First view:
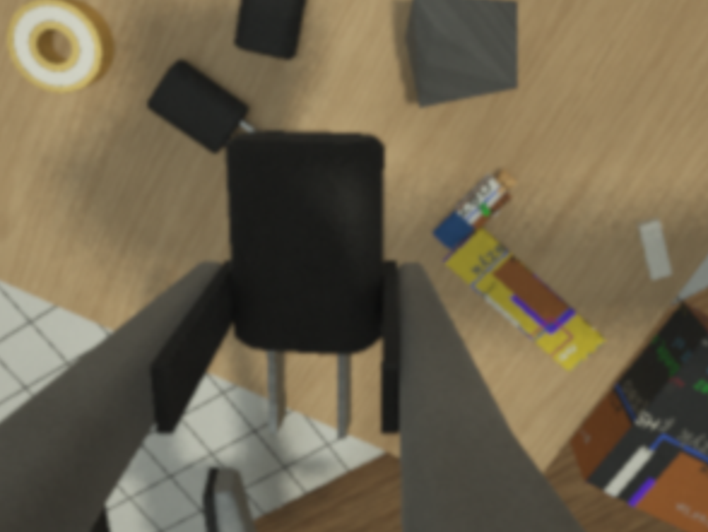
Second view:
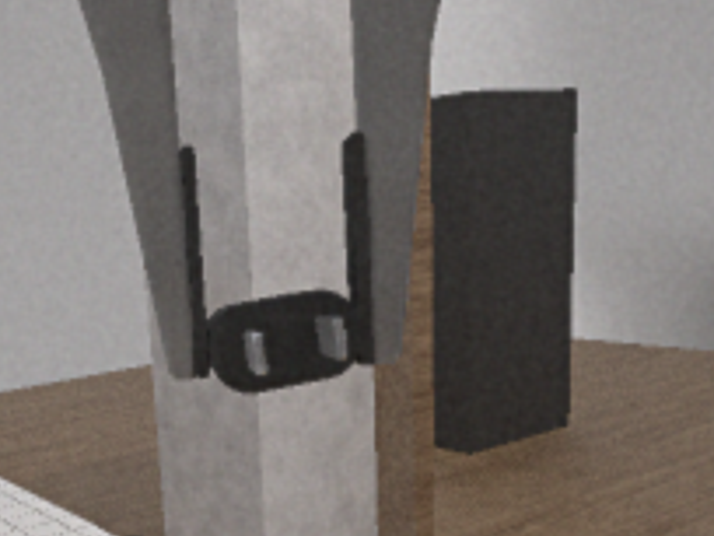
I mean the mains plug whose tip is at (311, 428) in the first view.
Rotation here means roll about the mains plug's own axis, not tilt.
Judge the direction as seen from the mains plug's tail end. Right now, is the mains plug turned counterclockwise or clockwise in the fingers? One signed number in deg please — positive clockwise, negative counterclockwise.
7
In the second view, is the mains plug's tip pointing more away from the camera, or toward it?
Toward
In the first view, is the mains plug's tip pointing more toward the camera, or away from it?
Away
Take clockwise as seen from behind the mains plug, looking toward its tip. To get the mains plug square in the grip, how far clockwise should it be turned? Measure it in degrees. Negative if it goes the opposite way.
-7
